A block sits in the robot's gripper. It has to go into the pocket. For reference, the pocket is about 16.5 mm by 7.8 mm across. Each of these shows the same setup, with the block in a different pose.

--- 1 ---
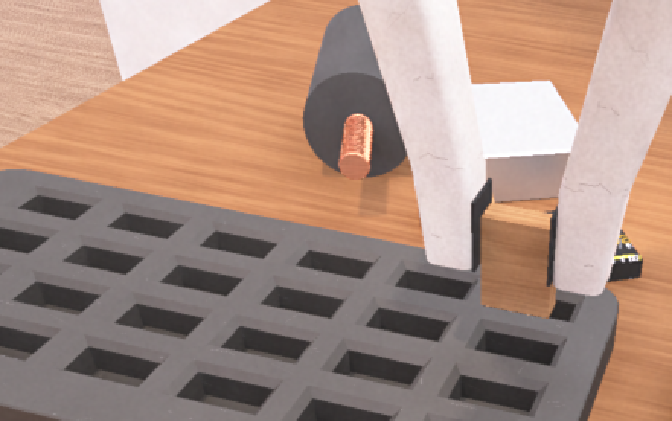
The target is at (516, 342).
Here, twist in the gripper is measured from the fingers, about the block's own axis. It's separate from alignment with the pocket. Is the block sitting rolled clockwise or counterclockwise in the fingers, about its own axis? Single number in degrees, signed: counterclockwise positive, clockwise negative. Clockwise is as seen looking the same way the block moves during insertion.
0
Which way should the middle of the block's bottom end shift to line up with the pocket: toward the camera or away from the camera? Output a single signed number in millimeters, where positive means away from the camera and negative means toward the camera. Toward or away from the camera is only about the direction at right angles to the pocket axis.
0.0
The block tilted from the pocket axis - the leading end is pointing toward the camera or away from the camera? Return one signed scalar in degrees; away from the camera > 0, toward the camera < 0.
0
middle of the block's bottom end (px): (518, 306)
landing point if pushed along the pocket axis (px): (516, 342)

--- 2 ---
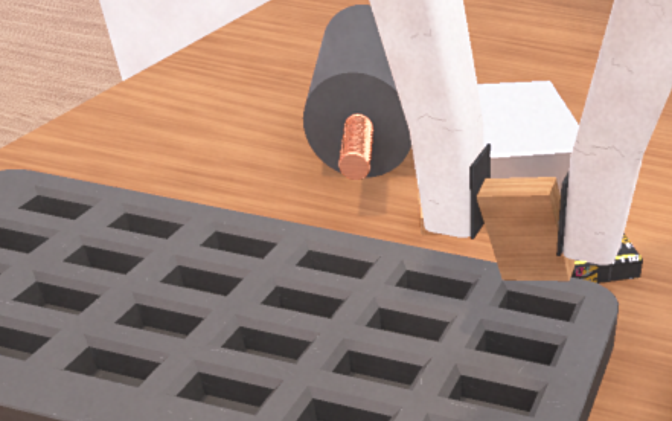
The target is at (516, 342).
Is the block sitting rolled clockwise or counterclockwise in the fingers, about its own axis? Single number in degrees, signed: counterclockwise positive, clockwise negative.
+1
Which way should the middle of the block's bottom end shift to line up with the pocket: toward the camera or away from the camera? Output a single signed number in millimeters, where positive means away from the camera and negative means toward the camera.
-2.2
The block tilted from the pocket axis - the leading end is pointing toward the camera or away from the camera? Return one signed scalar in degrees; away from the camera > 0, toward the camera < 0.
+6
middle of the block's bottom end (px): (539, 273)
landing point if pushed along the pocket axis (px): (535, 336)

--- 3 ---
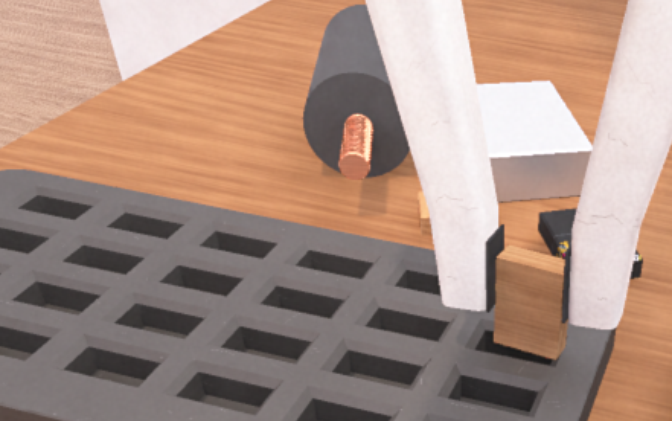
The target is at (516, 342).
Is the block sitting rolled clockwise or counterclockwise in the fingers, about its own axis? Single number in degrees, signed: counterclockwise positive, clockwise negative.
-7
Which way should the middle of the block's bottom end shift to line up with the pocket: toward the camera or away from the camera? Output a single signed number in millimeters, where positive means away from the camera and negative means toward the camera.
+1.5
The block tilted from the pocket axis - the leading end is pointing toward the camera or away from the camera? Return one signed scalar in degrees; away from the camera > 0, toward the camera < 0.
-3
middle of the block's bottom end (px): (529, 345)
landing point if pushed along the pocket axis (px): (529, 347)

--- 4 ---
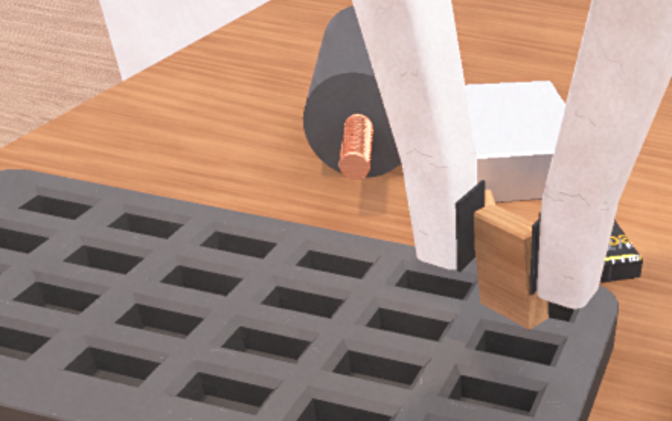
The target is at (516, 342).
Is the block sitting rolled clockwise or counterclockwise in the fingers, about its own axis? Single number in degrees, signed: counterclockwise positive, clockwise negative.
-19
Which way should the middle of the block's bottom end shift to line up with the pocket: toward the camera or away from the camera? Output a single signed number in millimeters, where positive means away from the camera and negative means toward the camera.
+2.6
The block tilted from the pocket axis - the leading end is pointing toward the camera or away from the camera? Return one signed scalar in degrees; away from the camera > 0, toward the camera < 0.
-1
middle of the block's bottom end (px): (514, 312)
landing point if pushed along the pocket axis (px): (512, 349)

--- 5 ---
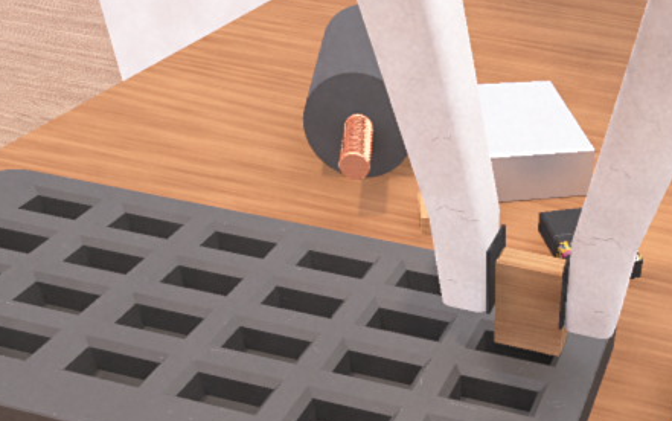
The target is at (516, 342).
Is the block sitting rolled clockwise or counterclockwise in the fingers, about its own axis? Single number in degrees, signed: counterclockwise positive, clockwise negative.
0
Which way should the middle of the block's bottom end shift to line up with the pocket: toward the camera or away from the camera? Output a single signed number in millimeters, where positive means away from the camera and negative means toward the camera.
+0.4
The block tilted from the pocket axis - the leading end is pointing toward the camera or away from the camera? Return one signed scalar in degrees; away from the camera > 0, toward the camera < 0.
+2
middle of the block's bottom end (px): (530, 342)
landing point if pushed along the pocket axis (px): (530, 344)

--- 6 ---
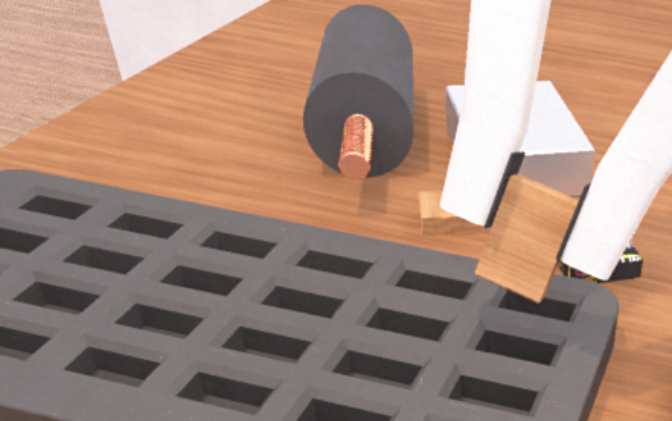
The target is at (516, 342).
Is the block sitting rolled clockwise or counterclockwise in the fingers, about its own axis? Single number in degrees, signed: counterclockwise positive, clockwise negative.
0
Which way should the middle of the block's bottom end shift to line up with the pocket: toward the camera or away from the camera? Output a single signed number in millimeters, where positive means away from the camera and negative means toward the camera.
-0.5
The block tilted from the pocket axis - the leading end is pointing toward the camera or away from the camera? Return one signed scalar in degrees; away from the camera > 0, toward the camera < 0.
-20
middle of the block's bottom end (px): (509, 287)
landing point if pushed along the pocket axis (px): (507, 340)

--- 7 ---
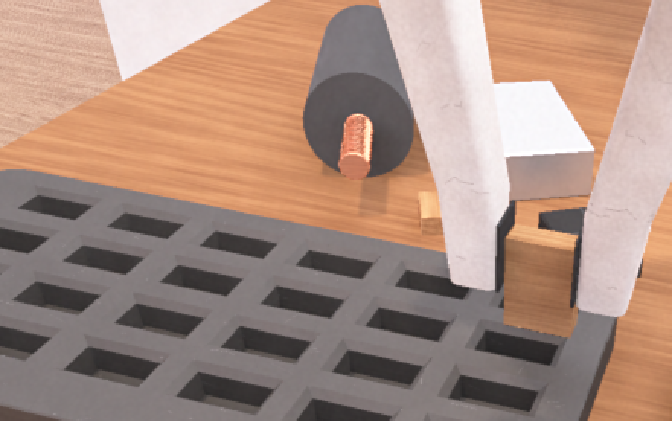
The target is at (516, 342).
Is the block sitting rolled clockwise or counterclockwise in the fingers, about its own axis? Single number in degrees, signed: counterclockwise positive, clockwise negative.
0
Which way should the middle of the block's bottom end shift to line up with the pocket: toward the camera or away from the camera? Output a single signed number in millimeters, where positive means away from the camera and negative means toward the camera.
+1.2
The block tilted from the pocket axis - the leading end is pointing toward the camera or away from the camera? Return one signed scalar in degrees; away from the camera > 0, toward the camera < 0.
-1
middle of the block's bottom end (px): (540, 325)
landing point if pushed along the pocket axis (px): (539, 346)

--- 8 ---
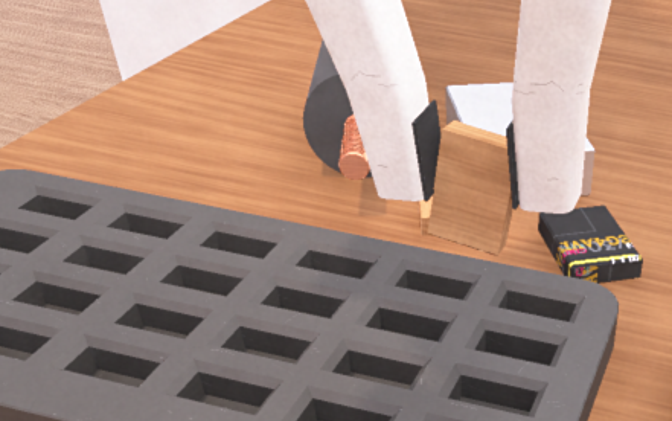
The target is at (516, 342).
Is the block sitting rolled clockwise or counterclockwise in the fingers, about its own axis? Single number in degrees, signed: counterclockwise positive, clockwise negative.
+2
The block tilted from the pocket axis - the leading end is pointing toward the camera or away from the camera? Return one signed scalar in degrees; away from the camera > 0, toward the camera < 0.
-6
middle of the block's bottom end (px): (466, 241)
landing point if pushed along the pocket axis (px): (468, 340)
